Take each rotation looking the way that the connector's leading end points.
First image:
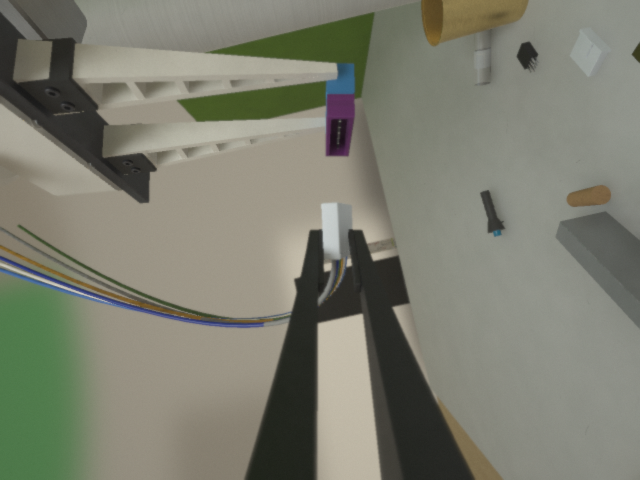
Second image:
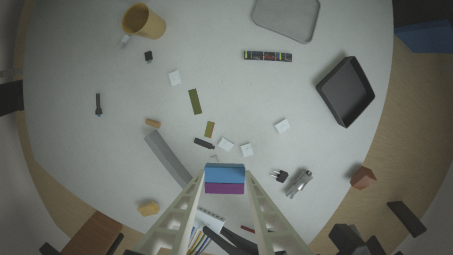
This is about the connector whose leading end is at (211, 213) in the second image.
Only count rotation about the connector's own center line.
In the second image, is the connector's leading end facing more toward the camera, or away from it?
Toward
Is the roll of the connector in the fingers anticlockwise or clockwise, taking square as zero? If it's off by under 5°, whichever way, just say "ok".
Anticlockwise
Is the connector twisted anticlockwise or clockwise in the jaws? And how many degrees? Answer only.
16° anticlockwise
